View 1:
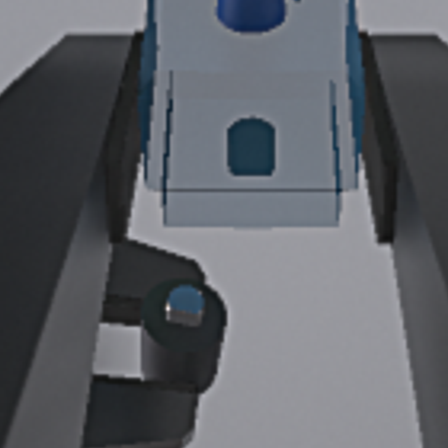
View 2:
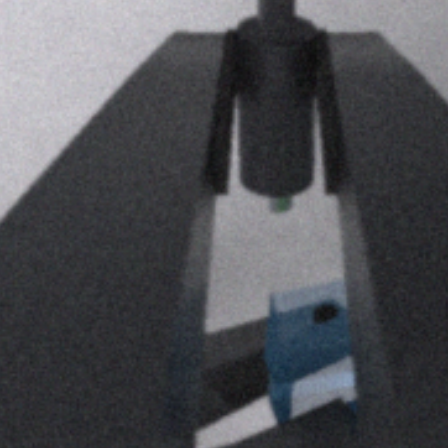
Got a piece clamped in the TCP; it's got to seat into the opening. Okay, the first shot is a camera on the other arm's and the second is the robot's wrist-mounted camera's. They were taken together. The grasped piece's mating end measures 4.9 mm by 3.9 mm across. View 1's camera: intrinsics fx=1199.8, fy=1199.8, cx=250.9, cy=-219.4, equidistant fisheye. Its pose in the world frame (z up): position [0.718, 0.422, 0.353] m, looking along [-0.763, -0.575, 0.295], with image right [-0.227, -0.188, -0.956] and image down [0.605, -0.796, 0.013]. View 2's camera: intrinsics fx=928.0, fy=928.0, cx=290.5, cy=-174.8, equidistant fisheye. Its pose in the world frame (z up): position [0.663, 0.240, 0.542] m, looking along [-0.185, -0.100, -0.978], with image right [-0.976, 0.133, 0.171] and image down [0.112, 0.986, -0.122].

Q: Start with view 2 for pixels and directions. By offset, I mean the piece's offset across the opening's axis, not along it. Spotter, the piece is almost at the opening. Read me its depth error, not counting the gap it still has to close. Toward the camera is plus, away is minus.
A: +9 mm

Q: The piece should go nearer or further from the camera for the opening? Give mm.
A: Further, 9 mm.

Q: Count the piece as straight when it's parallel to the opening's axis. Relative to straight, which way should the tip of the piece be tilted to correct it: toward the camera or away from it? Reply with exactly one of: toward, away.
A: toward

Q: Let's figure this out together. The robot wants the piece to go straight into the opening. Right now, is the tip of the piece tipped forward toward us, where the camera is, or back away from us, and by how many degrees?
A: Back away from us, 8 degrees.

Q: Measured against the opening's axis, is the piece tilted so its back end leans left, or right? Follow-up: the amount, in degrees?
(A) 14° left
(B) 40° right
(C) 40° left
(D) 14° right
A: D
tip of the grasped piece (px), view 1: [185, 301]
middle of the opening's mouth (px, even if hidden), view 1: [251, 164]
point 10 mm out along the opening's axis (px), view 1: [251, 218]
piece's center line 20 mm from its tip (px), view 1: [180, 348]
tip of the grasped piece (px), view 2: [276, 205]
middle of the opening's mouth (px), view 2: [322, 313]
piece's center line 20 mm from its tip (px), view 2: [276, 88]
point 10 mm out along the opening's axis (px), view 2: [308, 267]
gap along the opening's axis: 28 mm
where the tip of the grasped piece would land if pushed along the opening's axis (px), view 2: [321, 344]
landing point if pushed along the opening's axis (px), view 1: [176, 165]
